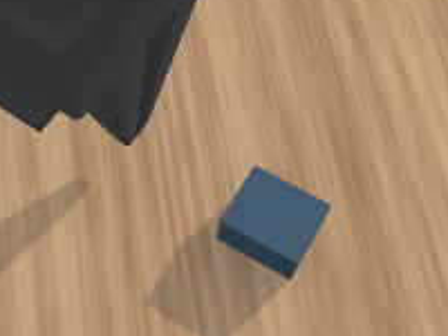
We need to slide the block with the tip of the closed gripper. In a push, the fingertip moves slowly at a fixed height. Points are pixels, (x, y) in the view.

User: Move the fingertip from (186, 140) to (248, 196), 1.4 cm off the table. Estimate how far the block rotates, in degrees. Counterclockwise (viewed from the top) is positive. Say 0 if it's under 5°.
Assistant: 0
